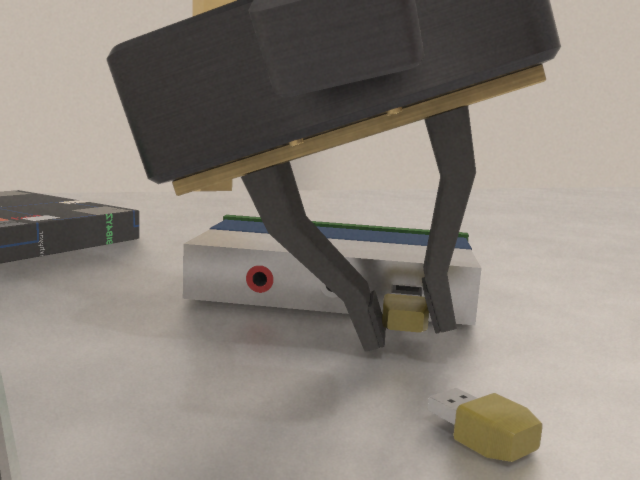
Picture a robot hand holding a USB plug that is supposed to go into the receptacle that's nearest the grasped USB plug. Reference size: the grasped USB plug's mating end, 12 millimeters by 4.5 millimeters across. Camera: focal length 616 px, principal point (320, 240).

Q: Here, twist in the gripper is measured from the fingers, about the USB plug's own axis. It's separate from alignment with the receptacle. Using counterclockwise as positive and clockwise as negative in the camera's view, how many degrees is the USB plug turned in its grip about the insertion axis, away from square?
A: -21°
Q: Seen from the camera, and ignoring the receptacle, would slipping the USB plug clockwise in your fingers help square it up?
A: No
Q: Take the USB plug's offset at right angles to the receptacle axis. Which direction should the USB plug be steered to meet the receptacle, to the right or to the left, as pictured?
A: It should be steered to the right.
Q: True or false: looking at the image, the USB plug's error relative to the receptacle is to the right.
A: False
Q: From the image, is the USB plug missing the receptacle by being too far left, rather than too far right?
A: Yes
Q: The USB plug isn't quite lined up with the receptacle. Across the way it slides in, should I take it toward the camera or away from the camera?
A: toward
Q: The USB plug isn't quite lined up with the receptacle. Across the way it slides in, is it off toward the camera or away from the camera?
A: away
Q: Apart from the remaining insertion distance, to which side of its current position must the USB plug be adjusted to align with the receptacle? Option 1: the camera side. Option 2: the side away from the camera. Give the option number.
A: 1
